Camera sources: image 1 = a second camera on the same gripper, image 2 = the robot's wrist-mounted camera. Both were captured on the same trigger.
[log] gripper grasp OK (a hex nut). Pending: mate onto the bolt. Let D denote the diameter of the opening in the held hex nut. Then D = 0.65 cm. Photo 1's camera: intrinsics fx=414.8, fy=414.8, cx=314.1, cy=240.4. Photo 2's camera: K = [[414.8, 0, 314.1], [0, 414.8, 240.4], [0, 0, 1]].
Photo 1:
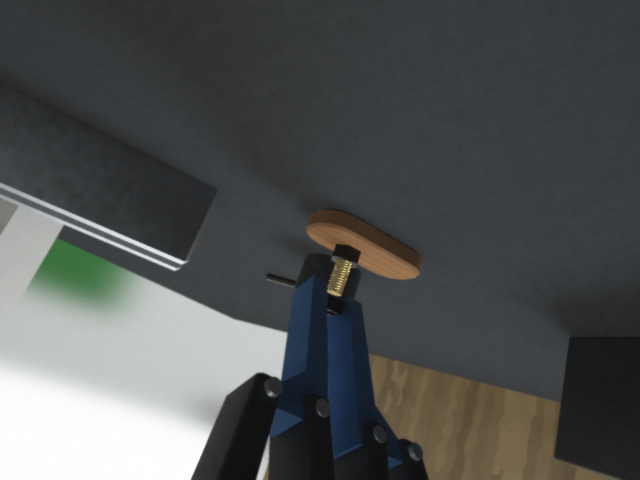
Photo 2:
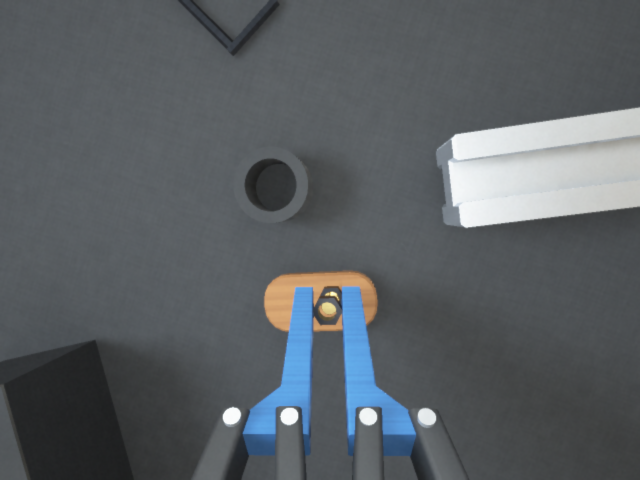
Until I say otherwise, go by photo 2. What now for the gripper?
It's lined up and straight, so slide it straight on.
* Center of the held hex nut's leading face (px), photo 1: (332, 298)
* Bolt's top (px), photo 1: (333, 293)
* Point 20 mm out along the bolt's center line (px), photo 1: (315, 347)
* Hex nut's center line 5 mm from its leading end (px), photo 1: (328, 311)
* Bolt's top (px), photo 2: (329, 307)
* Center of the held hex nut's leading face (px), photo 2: (328, 308)
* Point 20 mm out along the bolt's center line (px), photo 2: (324, 321)
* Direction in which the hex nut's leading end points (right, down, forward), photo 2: [0.11, -0.07, 0.99]
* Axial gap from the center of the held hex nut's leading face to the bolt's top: 2.1 mm
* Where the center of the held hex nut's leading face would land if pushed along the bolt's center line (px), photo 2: (328, 307)
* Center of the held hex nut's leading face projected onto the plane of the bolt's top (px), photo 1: (334, 293)
